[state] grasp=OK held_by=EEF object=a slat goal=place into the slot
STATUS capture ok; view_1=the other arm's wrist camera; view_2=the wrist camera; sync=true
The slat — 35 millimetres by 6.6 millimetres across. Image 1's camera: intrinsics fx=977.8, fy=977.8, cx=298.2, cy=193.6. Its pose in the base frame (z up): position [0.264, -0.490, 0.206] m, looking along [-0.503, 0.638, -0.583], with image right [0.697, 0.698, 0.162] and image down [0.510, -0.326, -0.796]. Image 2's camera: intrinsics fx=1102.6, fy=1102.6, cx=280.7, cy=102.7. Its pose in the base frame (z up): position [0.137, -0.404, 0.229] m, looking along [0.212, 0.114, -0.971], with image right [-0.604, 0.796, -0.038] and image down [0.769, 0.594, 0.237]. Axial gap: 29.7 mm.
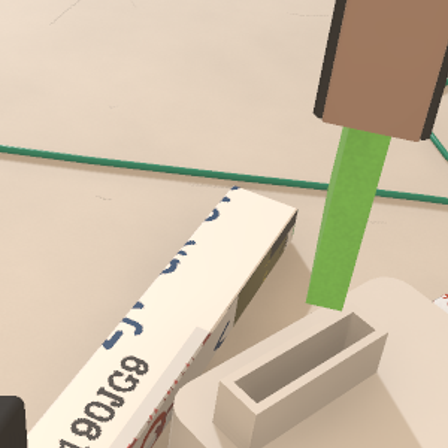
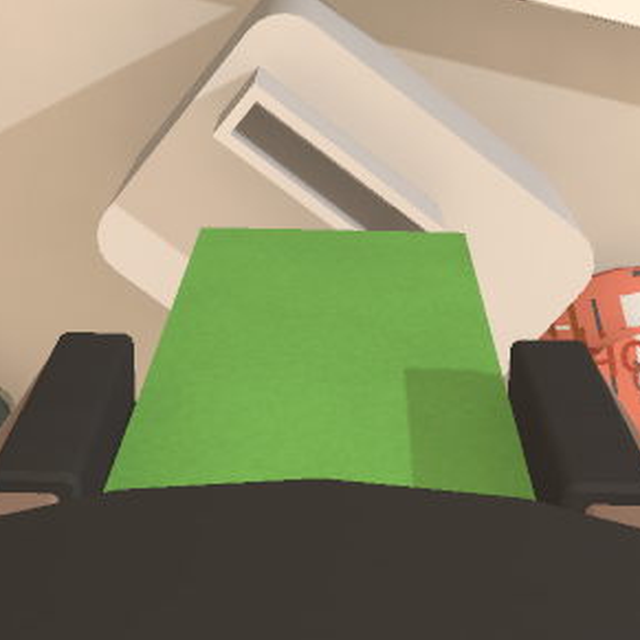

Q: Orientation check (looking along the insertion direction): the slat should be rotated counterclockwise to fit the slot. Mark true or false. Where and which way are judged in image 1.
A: False
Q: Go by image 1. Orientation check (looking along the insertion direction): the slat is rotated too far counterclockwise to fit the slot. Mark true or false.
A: True
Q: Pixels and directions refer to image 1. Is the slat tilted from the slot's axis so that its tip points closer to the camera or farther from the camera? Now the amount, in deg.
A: farther, 1 deg
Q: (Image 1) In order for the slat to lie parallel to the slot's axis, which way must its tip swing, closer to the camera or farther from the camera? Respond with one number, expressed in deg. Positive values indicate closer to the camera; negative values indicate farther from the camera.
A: 1
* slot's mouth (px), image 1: (308, 354)
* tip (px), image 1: (334, 245)
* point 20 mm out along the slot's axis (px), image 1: (325, 283)
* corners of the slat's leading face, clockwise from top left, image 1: (327, 188), (359, 195), (341, 312), (305, 303)
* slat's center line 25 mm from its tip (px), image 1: (362, 139)
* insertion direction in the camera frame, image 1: [-0.16, 0.80, 0.58]
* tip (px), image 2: (331, 252)
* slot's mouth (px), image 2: (330, 183)
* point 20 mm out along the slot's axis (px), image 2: (331, 227)
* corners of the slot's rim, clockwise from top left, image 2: (256, 100), (429, 233), (402, 264), (229, 133)
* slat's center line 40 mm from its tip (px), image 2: (324, 407)
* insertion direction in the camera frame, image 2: [0.04, -0.24, 0.97]
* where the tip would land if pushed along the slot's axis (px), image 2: (330, 183)
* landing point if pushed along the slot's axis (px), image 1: (308, 354)
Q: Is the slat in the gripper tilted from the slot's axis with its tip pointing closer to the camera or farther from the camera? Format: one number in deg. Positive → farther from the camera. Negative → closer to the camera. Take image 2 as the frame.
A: -1
